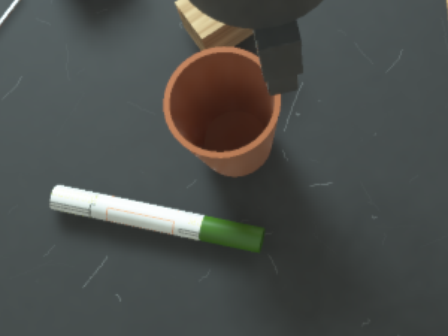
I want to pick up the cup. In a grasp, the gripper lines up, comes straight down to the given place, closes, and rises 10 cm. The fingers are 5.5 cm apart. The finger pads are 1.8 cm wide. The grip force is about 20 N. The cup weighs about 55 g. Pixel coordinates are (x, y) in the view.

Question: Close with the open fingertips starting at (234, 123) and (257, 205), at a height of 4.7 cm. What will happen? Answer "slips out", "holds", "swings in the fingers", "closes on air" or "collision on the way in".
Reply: holds
